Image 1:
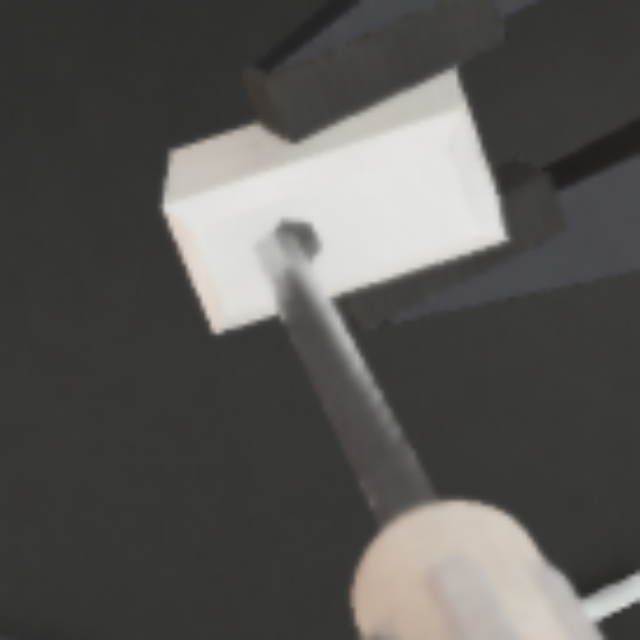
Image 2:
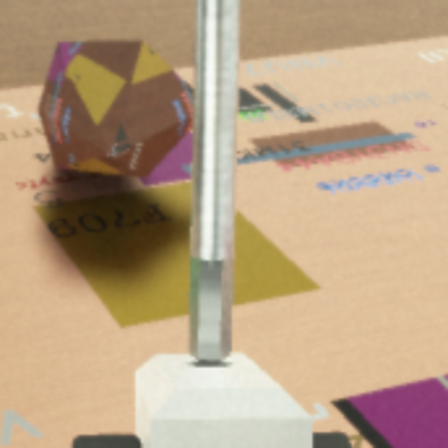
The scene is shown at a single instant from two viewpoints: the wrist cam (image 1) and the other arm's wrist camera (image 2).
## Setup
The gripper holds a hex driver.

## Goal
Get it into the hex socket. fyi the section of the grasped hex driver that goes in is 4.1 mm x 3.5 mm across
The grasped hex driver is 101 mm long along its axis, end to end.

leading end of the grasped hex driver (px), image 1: (276, 250)
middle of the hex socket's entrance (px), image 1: (294, 244)
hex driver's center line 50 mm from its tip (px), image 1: (400, 494)
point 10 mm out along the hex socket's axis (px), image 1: (293, 291)
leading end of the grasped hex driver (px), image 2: (209, 356)
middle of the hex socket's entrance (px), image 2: (209, 363)
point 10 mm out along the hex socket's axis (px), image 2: (208, 258)
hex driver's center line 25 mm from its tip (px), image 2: (215, 94)
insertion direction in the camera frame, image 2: [0.01, 1.00, 0.03]
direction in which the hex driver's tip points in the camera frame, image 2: [0.00, 0.98, 0.22]
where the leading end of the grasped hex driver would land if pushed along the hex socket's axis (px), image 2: (209, 361)
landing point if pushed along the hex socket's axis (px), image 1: (276, 248)
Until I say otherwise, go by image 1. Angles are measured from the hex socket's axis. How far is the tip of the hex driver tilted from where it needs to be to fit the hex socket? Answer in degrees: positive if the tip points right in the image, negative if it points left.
-9.8°
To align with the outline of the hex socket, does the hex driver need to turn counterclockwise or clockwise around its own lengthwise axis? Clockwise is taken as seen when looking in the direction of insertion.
counterclockwise
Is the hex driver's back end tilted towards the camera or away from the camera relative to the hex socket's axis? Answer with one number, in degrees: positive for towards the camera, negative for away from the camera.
4.4
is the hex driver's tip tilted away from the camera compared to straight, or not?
yes
